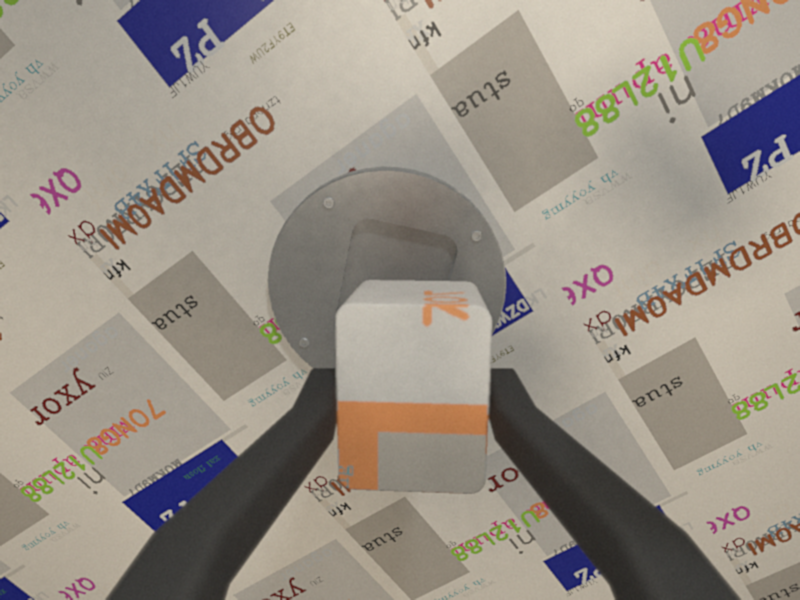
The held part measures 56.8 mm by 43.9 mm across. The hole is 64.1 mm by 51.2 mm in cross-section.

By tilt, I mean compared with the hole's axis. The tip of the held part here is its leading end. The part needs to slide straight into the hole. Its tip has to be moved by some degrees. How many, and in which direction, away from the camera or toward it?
11 degrees, toward the camera.
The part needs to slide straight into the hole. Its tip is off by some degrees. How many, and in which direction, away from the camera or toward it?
11 degrees, away from the camera.
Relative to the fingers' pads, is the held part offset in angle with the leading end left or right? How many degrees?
Right, 3°
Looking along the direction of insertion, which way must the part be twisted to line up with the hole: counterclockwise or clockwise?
clockwise
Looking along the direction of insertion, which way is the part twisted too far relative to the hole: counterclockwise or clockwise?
counterclockwise
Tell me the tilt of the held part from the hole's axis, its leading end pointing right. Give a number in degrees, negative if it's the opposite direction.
3
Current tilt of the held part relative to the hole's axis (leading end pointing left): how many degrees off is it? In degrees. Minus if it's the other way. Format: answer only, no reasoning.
-3
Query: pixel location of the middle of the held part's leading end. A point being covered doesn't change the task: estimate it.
(417, 356)
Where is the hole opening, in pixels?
(394, 289)
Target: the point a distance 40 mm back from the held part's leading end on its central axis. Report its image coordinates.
(413, 393)
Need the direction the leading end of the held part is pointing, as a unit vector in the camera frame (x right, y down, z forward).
[0.06, -0.19, 0.98]
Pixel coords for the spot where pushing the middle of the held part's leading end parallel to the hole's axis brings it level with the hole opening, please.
(412, 288)
